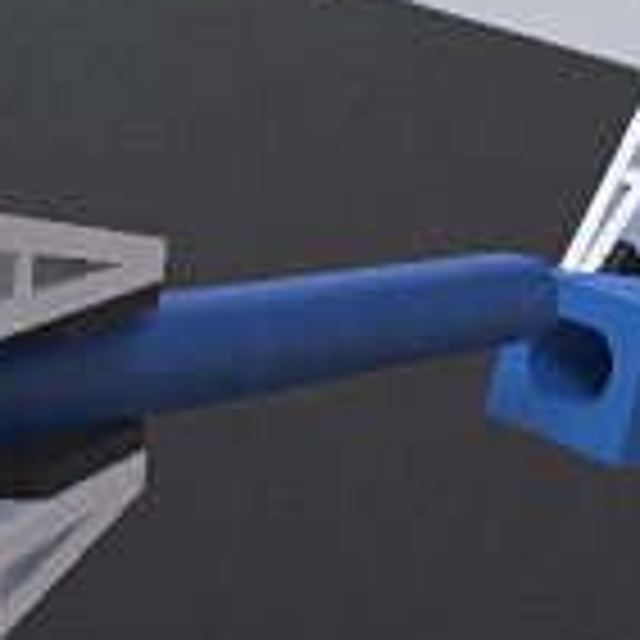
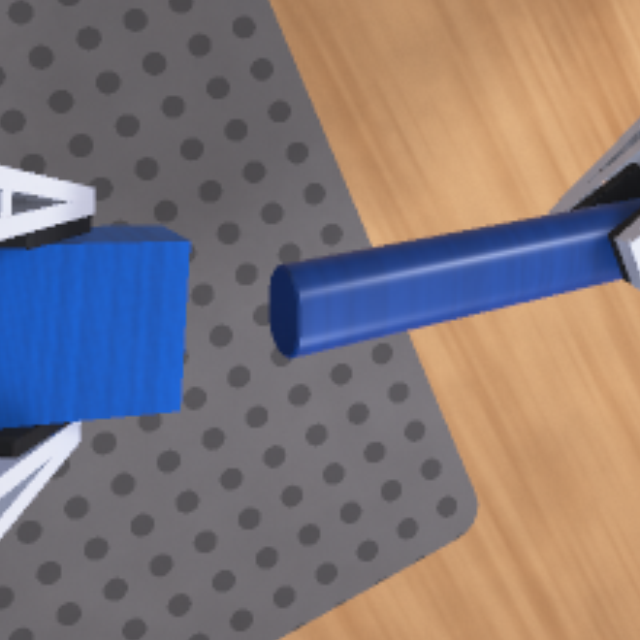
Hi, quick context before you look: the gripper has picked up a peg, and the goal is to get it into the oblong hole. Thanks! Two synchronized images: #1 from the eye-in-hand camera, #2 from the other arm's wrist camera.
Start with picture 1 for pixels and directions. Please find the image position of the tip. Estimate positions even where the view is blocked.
(514, 295)

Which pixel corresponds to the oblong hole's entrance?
(569, 361)

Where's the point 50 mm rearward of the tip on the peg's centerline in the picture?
(120, 358)

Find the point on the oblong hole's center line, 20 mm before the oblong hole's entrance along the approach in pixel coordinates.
(439, 354)

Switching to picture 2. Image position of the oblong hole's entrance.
(170, 312)

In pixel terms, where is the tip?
(282, 312)

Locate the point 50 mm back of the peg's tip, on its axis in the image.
(588, 247)

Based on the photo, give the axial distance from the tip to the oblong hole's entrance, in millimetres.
12.3 mm

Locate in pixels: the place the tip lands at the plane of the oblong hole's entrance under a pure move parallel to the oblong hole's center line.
(182, 317)

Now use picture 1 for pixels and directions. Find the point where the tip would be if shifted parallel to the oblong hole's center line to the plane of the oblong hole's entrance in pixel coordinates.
(590, 303)

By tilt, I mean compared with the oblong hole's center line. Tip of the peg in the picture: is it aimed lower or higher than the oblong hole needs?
higher

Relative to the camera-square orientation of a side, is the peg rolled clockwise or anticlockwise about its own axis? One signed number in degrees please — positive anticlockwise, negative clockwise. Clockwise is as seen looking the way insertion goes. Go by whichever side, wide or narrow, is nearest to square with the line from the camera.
-14

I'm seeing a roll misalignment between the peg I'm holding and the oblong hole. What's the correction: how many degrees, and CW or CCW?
8° CW

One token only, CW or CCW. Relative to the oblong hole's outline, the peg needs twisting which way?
CW

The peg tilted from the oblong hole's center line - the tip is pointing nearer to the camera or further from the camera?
further

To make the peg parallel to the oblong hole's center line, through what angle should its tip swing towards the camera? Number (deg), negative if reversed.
5

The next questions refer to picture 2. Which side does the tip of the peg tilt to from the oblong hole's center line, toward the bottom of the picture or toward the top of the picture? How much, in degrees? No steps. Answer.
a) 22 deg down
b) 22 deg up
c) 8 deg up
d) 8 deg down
d

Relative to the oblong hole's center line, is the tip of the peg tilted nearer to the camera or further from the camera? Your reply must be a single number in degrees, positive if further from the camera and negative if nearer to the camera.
-7

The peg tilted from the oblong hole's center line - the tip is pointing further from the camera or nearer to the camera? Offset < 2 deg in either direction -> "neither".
nearer
